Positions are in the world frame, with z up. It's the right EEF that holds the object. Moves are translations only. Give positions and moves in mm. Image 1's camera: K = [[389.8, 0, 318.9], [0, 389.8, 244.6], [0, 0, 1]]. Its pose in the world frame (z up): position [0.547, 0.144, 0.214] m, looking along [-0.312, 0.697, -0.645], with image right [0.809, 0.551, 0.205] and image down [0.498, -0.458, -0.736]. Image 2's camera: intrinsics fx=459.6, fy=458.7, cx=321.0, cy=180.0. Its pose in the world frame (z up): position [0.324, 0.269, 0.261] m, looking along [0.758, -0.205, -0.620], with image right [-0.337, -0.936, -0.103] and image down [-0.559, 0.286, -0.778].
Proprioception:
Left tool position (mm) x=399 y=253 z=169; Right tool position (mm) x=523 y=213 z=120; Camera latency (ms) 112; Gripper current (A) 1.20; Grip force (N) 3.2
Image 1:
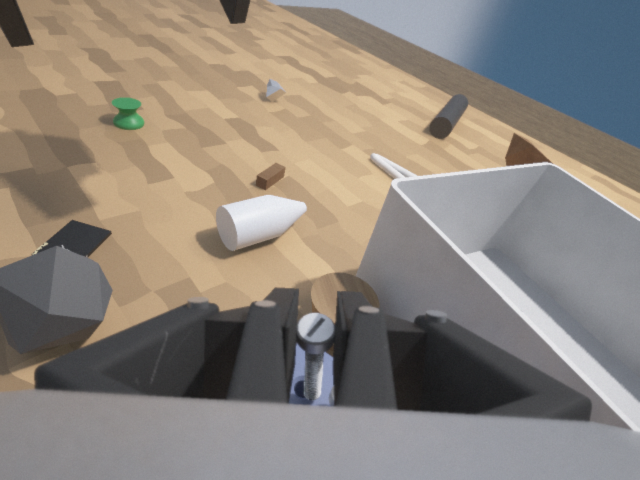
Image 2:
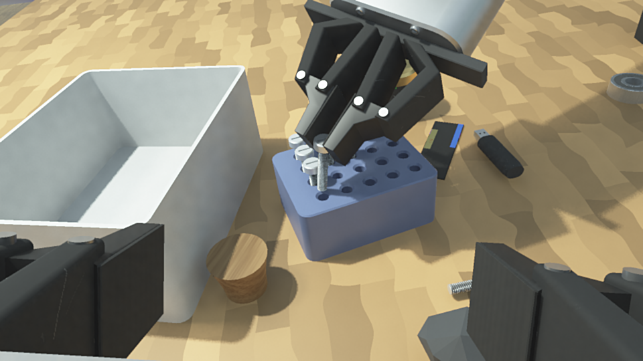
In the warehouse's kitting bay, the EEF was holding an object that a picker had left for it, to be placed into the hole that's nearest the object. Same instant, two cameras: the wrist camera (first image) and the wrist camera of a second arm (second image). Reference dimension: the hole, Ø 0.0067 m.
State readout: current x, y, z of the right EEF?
x=523 y=213 z=120
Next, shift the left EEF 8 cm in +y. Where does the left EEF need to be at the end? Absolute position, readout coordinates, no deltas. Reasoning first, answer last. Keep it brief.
Now at x=399 y=253 z=169
Move by x=0 y=80 z=0
x: 399 + 0 = 399
y: 253 + 80 = 333
z: 169 + 0 = 169
=> x=399 y=333 z=169
